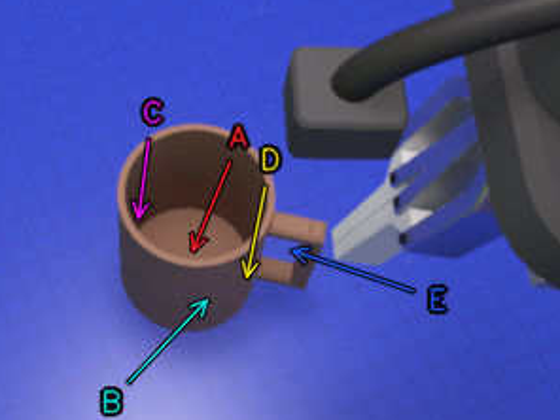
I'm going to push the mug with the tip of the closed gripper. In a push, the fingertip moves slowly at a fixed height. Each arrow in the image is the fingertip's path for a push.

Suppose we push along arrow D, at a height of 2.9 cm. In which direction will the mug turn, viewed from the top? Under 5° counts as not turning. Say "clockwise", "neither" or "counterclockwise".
clockwise
